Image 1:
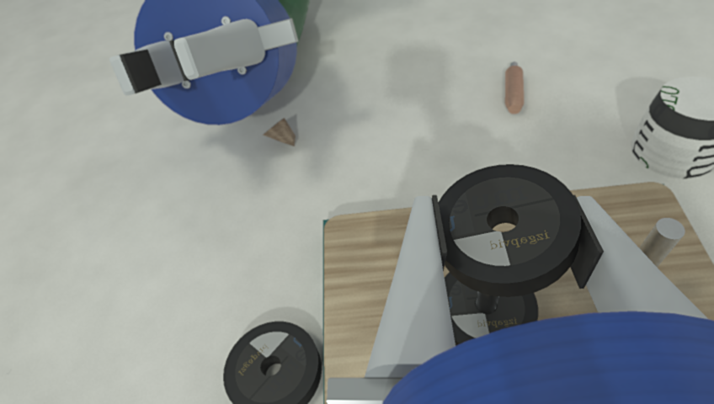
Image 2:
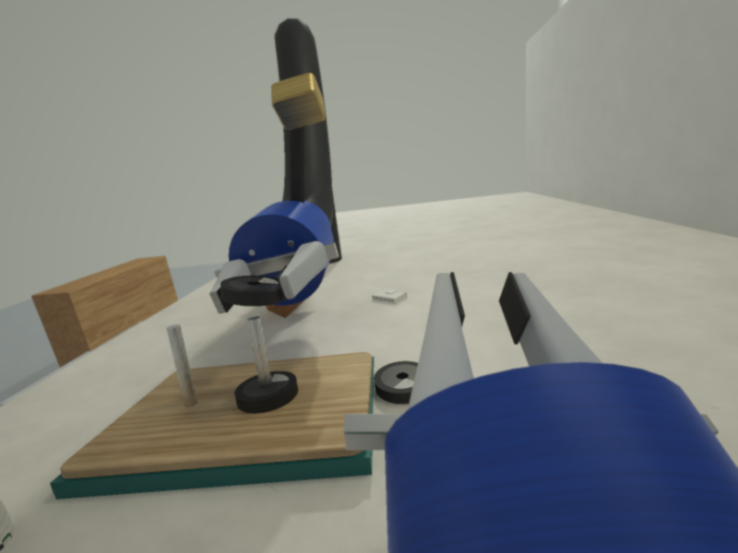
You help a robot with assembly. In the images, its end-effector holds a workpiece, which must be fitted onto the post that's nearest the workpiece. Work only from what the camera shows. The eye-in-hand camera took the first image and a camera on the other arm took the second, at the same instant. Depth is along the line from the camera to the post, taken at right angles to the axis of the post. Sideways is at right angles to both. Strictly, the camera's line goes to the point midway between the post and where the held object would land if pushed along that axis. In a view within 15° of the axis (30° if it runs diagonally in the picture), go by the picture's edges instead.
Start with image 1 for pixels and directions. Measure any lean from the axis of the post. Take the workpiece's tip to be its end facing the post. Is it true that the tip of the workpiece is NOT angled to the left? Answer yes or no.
yes
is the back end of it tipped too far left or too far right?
left
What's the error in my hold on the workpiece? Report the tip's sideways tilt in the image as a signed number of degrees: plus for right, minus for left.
12°
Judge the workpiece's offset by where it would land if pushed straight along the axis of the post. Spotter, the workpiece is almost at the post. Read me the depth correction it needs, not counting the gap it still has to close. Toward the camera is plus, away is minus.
-4.7 mm
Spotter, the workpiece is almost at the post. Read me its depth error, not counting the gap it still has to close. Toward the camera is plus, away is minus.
+4.7 mm
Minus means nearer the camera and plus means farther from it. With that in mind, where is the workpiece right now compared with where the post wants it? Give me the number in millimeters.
-4.7 mm
